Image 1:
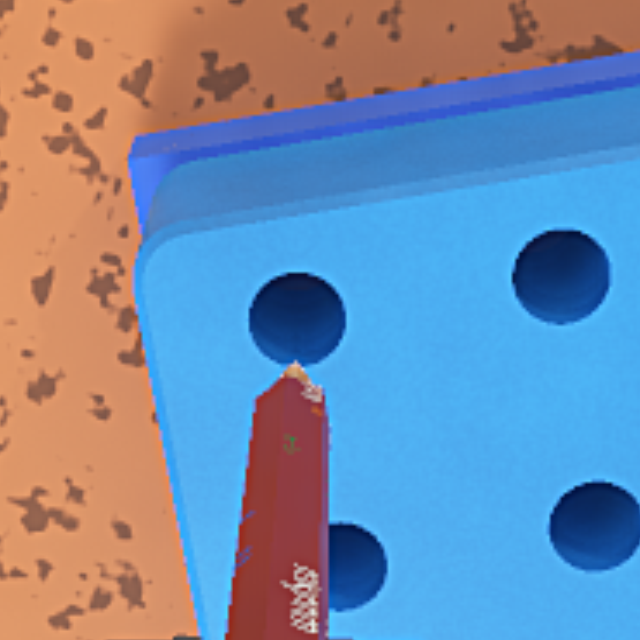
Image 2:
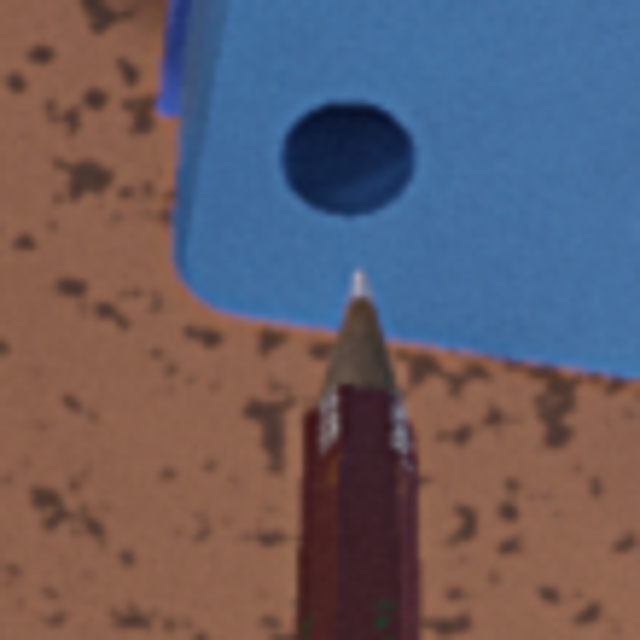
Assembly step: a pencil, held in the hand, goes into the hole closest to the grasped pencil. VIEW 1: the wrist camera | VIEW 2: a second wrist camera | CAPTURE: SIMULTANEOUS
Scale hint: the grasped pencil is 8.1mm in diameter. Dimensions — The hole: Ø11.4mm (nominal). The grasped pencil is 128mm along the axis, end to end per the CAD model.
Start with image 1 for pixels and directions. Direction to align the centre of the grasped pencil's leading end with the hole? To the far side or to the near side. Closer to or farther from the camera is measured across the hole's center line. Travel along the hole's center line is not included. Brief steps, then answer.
Image 1: leading end at (295, 365), hole at (297, 319)
Image 2: leading end at (361, 275), hole at (348, 159)
Let g be the gap along the axis, d the offset away from image 1's camera, and s the offset to the right in image 1
s ≈ -0.3 mm
In image 1 it looks 5.0 mm out along the axis: 0.28 g + 0.96 d = 5.0
In image 2 it looks 8.8 mm out along the axis: 0.55 g + 0.31 d - 0.78 s = 8.8
Solving: g = 15.1 mm, d = 0.8 mm
Answer: Near side
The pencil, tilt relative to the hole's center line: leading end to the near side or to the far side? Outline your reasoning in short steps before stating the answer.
If it were straight, the pencil would be seen about 18° from end-on
It's seen about 16° from end-on
Its rear end leans 18 - 16 = 2° to the near side, so its leading end points to the far side
Answer: Far side
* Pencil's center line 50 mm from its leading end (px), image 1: (285, 522)
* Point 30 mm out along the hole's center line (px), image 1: (298, 403)
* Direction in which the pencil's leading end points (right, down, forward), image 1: [0.03, -0.22, 0.97]
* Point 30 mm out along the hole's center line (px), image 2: (360, 394)
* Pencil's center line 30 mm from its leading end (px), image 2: (359, 557)
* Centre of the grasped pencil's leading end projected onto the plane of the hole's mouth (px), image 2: (354, 164)
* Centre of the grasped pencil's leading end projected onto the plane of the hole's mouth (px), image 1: (295, 325)
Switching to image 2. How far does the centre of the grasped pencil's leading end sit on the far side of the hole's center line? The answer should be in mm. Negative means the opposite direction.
0.5
